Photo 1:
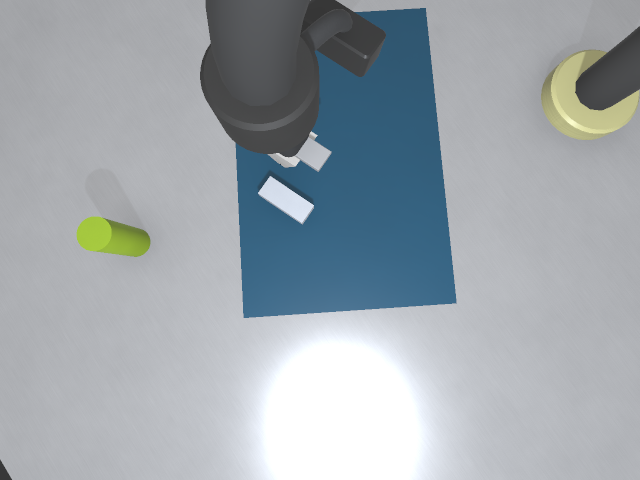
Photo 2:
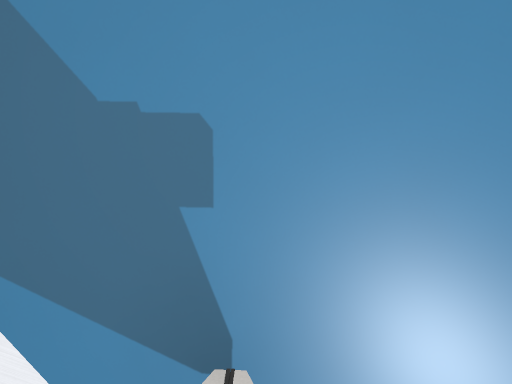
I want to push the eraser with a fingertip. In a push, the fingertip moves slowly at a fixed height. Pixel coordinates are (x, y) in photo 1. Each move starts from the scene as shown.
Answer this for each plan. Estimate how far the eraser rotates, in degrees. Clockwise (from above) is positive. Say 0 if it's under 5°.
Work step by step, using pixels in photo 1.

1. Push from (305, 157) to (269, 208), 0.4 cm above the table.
Center of mass: (286, 200)
Looking along the push, its line passes 1.0 cm right of the center of mass.
Pushing on the right turns it counterclockwise.
Answer: -52

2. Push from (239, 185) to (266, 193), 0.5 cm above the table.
Center of mass: (286, 200)
Looking along the push, its line passes 0.1 cm left of the center of mass.
That leaves almost no lever to turn it.
Answer: 0

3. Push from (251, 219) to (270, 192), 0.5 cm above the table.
Center of mass: (286, 200)
Looking along the push, its line passes 1.8 cm left of the center of mass.
Pushing on the left turns it clockwise.
Answer: 25

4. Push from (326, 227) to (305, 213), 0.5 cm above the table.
Center of mass: (286, 200)
The line of the push goes through the center of mass.
That leaves almost no lever to turn it.
Answer: 0

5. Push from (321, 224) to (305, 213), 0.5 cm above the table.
Center of mass: (286, 200)
The line of the push goes through the center of mass.
That leaves almost no lever to turn it.
Answer: 0

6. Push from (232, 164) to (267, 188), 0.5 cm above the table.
Center of mass: (286, 200)
The line of the push goes through the center of mass.
That leaves almost no lever to turn it.
Answer: 0
